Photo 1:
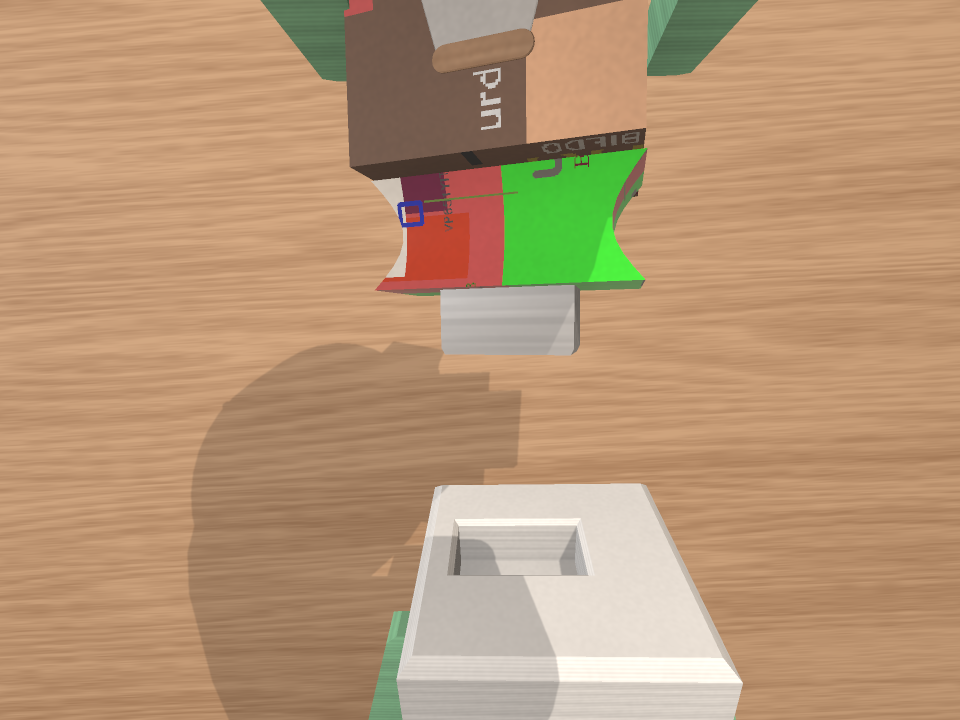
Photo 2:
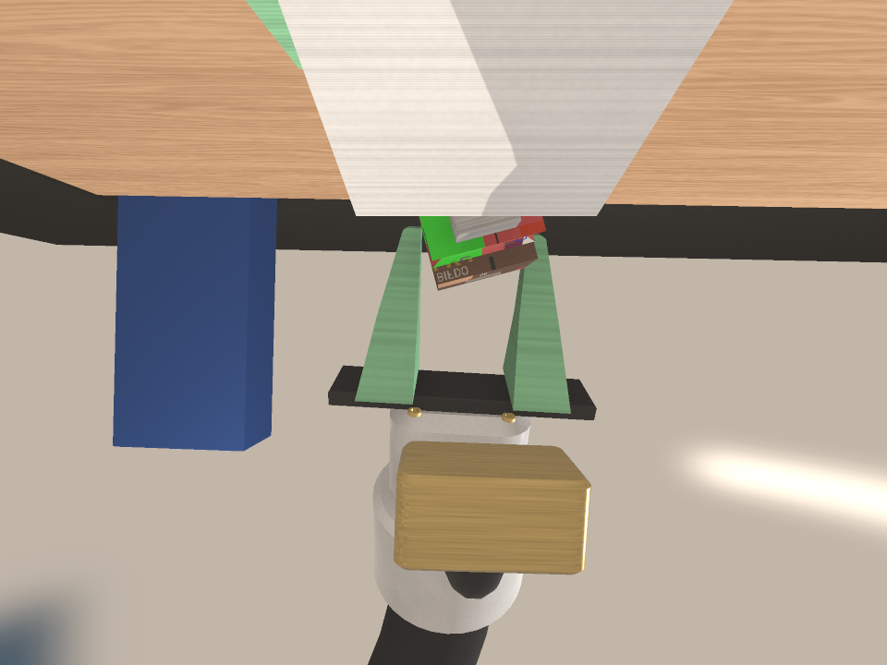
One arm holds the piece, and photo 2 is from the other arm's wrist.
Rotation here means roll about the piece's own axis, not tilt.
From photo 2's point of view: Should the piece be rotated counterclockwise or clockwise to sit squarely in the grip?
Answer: clockwise
